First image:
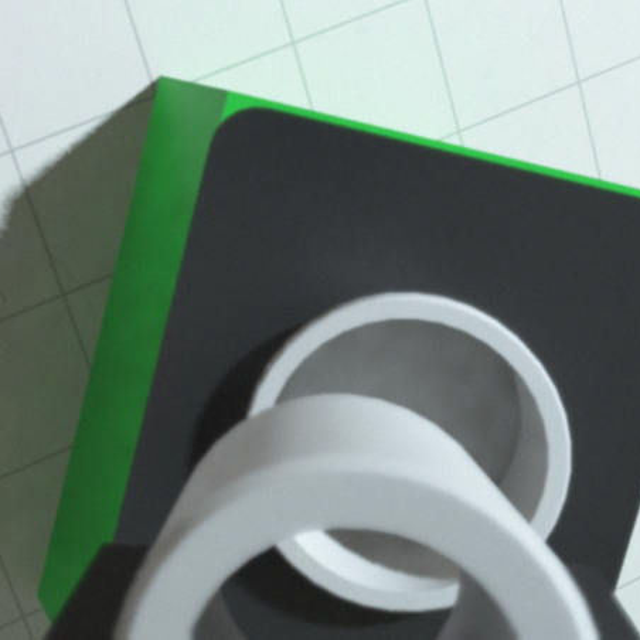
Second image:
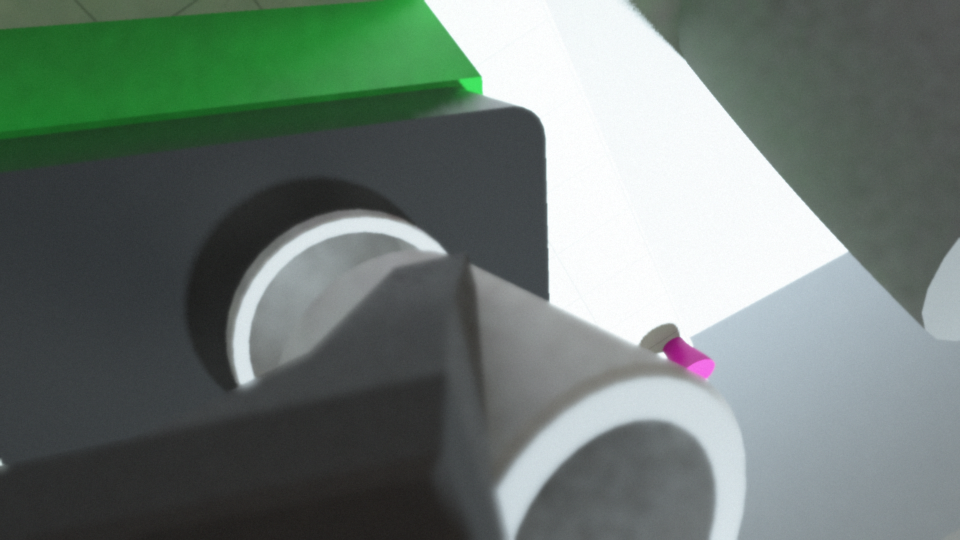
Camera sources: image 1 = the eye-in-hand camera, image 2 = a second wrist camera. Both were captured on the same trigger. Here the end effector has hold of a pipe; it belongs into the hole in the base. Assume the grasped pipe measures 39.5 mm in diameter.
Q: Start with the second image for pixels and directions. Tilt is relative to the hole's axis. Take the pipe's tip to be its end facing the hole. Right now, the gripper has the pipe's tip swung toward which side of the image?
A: Left
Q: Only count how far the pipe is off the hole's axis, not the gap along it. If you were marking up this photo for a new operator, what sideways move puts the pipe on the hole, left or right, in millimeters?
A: Right, 5.6 mm
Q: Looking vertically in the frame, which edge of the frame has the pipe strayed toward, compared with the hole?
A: The top edge
